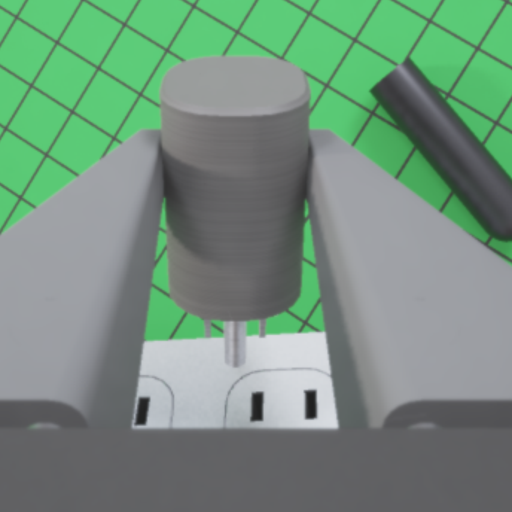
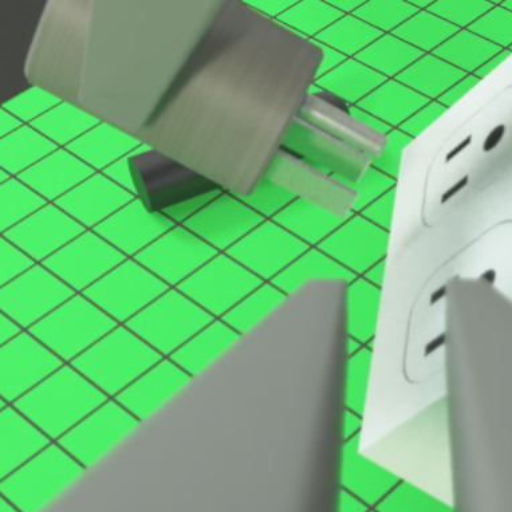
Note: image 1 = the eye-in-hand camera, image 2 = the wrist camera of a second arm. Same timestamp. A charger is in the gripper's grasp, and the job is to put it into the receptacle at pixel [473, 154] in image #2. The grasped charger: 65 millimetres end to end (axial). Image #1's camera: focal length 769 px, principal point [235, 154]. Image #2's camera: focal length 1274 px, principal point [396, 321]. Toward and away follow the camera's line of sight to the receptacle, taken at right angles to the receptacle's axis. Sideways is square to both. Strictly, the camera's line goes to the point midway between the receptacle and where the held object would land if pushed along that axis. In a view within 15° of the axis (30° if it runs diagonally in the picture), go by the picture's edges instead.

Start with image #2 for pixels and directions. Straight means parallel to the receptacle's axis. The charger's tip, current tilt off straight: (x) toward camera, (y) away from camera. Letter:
x
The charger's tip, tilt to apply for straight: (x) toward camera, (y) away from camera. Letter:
y
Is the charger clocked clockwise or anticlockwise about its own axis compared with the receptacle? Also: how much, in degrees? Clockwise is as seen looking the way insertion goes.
4° anticlockwise
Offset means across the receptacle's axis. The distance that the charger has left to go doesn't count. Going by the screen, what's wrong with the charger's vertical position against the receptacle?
It's low
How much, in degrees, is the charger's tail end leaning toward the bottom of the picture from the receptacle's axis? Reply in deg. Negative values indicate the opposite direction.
+7
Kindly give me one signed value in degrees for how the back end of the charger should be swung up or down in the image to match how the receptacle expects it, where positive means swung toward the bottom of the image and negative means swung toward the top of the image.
-7°
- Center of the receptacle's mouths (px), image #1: [283, 425]
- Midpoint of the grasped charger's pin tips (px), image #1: [235, 344]
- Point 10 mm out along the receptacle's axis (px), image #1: [278, 400]
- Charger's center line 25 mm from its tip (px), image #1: [235, 253]
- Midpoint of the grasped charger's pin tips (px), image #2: [369, 169]
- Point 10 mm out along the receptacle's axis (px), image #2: [435, 126]
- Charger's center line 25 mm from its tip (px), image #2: [254, 107]
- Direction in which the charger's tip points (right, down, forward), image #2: [0.87, 0.46, 0.17]
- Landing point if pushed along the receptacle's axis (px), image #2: [434, 215]
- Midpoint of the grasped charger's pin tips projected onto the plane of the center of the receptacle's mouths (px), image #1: [245, 385]
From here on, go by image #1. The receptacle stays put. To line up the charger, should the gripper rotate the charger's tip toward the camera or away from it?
Rotate the tip 12° away from the camera.
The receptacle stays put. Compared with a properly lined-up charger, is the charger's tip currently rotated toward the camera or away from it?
The tip is rotated 12° toward the camera.
